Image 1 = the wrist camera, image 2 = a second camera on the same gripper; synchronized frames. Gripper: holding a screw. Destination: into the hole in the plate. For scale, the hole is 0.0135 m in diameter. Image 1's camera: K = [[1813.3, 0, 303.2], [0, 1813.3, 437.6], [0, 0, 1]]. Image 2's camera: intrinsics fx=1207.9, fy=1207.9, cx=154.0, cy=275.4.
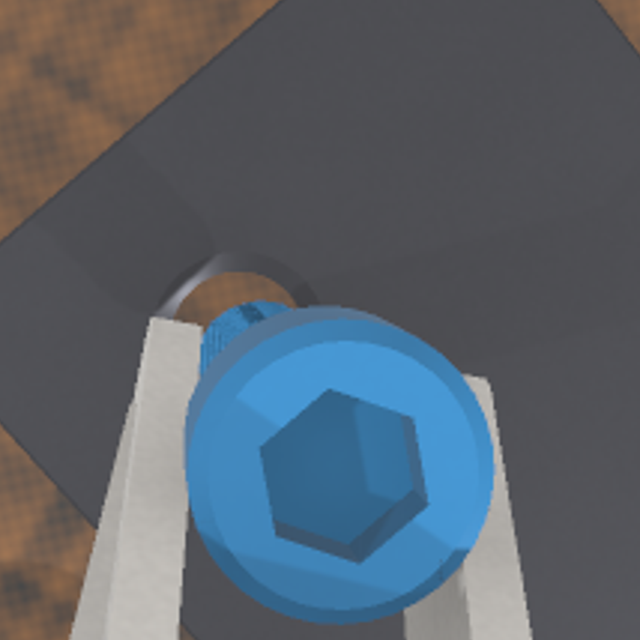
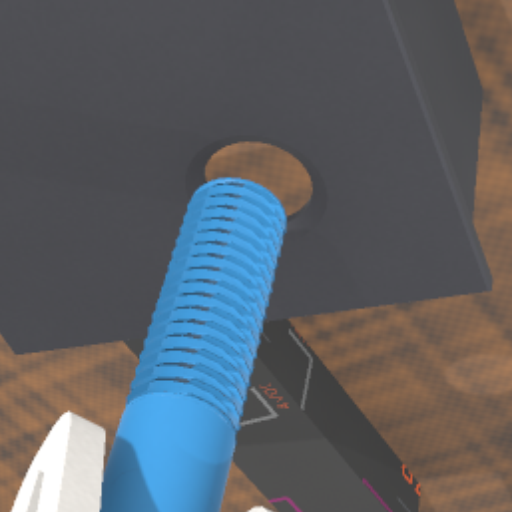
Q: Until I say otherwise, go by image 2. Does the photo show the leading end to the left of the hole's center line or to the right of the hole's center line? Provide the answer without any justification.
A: Left

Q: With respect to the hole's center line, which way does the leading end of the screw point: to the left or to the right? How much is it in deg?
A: 0 degrees

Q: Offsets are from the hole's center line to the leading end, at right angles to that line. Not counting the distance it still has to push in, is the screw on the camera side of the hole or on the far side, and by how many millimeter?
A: On the camera side, 1.5 mm.

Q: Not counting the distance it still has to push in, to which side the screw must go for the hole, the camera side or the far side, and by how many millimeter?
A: To the far side, 1.5 mm.
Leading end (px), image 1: x=259, y=361
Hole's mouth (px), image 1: x=239, y=341
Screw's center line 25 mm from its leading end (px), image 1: x=282, y=393
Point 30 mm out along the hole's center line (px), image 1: x=264, y=380
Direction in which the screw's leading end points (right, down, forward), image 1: [-0.10, -0.15, 0.98]
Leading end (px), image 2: x=238, y=213
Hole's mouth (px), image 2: x=255, y=192
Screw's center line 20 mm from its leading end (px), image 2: x=203, y=340
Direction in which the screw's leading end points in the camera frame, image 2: [0.23, -0.71, 0.66]
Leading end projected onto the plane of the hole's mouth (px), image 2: x=247, y=180
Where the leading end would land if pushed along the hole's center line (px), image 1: x=254, y=354
